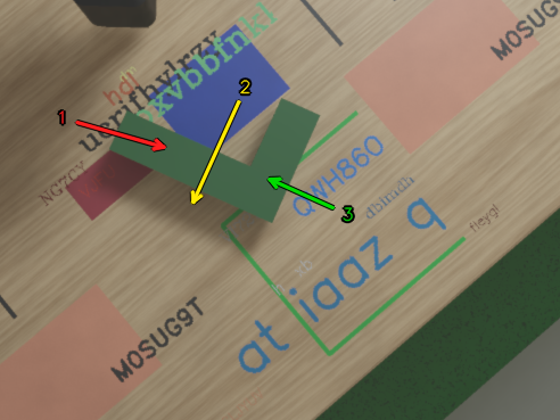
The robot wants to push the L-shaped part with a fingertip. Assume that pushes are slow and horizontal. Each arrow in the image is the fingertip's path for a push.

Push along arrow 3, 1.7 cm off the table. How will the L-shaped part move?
It slides along with almost no turn.
